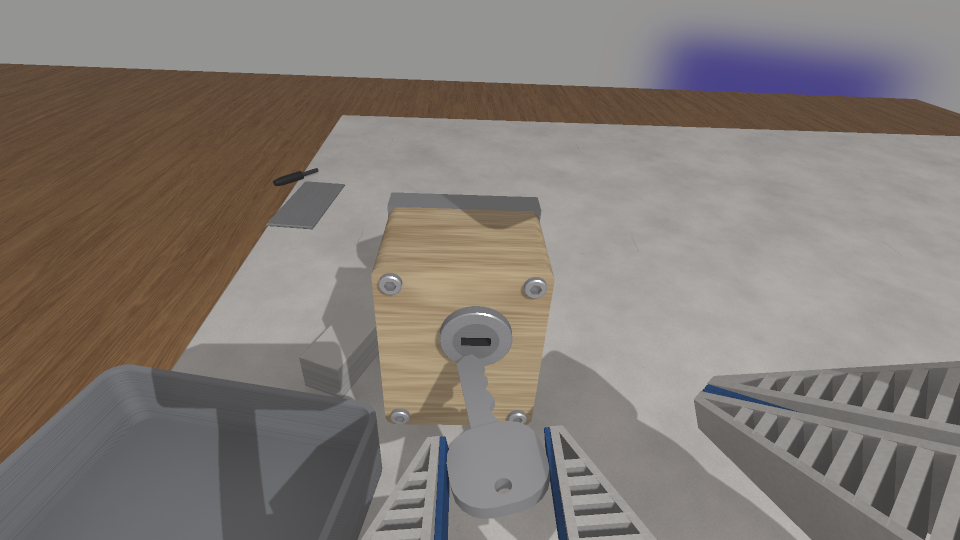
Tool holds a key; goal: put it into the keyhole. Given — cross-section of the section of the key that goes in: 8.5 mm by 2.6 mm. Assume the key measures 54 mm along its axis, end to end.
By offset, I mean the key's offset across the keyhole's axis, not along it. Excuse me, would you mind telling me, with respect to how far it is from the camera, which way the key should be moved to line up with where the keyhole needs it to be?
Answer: Nearer the camera

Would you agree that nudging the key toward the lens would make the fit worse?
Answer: No

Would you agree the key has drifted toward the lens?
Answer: No

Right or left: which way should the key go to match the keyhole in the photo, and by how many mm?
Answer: Right, 2.2 mm

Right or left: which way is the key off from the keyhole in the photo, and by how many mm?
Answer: Left, 2.2 mm

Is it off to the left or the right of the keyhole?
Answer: left

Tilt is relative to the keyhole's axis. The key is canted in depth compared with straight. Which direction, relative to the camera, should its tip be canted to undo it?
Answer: Toward the camera

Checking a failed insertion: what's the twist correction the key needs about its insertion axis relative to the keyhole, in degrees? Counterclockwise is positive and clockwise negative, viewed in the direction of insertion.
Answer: -10°

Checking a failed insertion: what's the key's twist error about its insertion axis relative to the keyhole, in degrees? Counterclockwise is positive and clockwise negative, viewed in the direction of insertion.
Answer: 10°

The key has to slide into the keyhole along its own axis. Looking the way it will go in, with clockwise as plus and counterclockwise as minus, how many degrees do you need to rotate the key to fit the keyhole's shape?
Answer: +10°

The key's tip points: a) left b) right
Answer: a
